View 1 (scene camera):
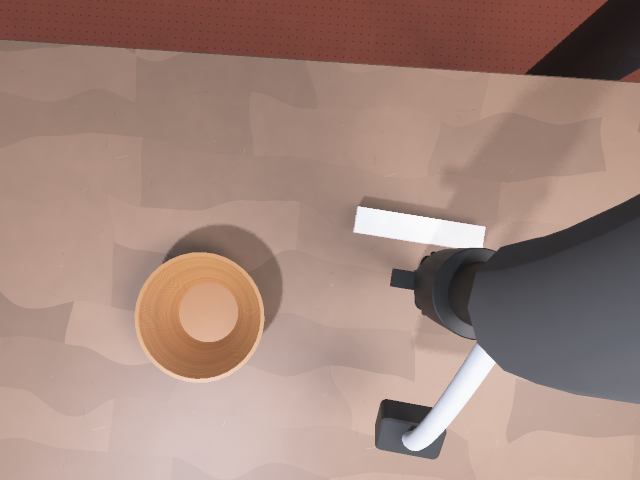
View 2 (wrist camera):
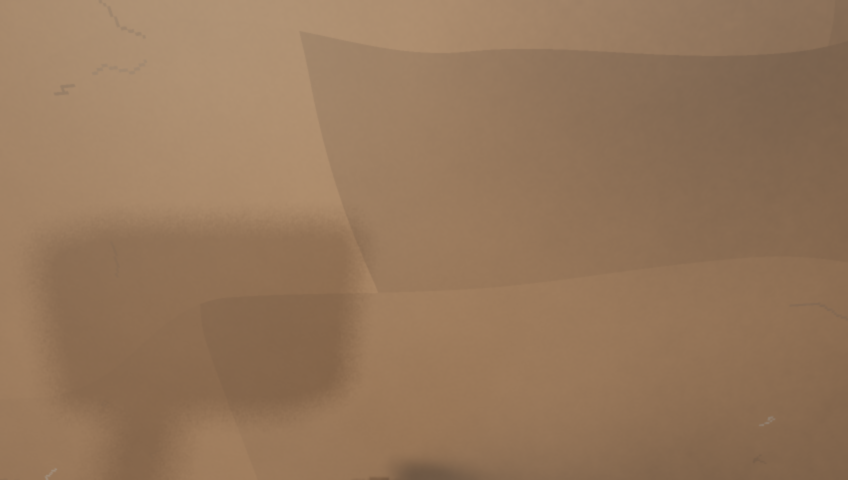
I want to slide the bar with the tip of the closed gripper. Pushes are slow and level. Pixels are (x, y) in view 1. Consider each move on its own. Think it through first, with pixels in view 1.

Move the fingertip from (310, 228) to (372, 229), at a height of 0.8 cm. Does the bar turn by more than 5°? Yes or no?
Center of mass: (418, 229)
The line of the push goes through the center of mass.
That leaves almost no lever to turn it.
Answer: No

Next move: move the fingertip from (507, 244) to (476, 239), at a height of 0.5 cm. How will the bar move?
Center of mass: (418, 229)
The line of the push goes through the center of mass.
That leaves almost no lever to turn it.
Answer: It slides along with almost no turn.

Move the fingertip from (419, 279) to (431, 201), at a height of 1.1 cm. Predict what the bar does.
Center of mass: (418, 229)
Looking along the push, its line passes 0.8 cm right of the center of mass.
Pushing on the right turns it counterclockwise.
Answer: It slides, and turns counterclockwise by about 35° (seen from above).
